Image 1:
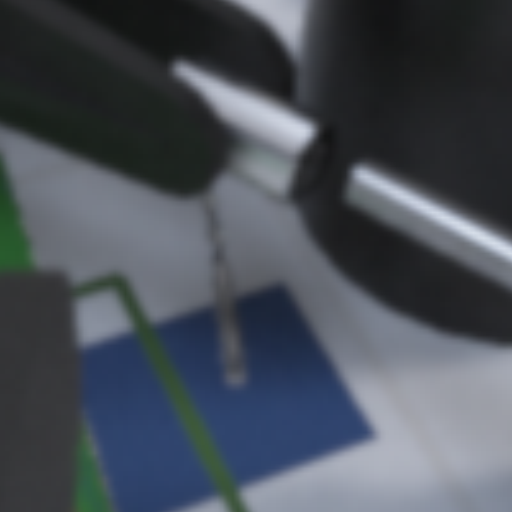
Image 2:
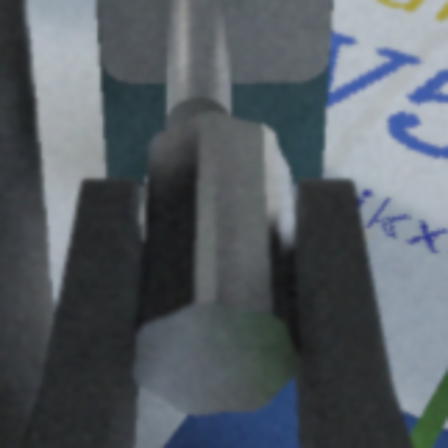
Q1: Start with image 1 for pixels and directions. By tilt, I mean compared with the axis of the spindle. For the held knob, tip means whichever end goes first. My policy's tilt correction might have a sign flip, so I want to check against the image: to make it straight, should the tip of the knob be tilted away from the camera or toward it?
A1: The tip should be tilted away from the camera.
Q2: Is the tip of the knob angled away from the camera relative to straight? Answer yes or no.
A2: no
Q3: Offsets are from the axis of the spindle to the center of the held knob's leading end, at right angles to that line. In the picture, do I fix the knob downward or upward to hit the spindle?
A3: Fix it upward in the picture.
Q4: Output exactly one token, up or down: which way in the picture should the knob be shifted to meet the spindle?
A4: up
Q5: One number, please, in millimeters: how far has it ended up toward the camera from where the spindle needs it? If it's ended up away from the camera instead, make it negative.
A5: +1 mm
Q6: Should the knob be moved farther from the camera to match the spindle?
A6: Yes
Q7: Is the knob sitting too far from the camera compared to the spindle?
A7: No
